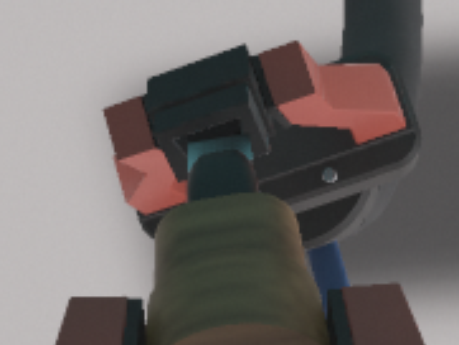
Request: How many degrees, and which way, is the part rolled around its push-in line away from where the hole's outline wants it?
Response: 11° clockwise.
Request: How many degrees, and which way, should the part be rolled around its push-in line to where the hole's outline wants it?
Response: 11° counterclockwise.
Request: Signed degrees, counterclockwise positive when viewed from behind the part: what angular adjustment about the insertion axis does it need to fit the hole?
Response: +11
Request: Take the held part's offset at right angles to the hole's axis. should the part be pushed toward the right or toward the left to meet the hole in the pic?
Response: toward the left
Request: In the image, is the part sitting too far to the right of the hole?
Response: Yes
